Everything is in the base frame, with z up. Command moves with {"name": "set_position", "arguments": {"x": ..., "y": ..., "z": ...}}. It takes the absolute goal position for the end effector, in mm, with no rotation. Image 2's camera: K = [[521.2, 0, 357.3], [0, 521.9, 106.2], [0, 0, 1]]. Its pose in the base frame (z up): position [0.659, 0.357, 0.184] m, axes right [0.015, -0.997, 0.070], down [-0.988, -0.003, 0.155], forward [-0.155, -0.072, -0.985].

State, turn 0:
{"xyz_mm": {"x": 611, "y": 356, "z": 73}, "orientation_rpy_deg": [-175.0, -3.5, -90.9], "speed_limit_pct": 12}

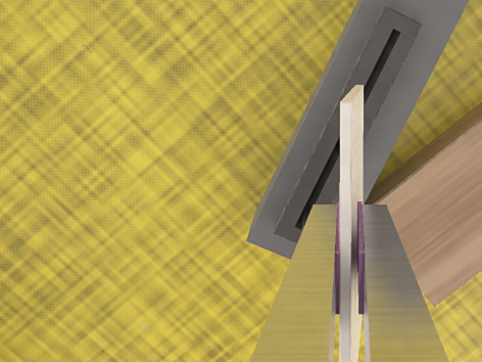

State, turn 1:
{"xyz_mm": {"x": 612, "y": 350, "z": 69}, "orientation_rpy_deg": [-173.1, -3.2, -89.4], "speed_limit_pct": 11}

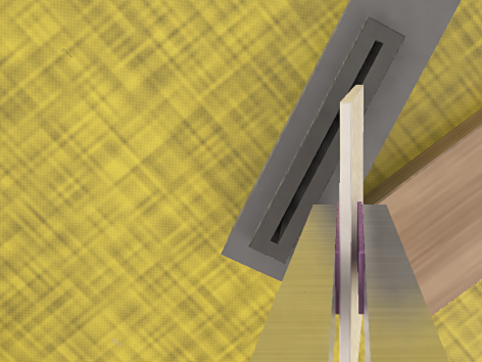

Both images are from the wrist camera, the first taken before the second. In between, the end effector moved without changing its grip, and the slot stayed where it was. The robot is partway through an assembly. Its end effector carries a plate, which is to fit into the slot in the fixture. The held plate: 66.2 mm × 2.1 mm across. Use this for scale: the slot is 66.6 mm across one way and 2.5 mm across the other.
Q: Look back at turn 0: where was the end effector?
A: {"x": 611, "y": 356, "z": 73}
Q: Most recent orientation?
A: [-173.1, -3.2, -89.4]
